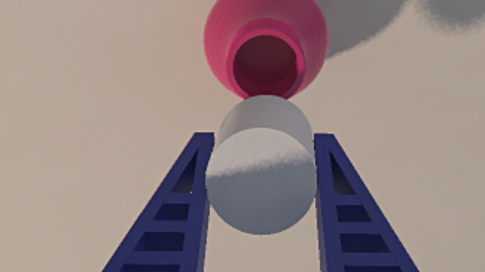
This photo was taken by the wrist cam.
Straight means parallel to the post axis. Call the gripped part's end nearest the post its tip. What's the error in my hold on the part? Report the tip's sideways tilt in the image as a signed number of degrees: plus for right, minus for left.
2°
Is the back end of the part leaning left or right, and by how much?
Left, 2°
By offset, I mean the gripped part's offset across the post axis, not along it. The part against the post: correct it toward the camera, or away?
toward the camera
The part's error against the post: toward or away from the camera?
Away
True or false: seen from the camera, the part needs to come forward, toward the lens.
True
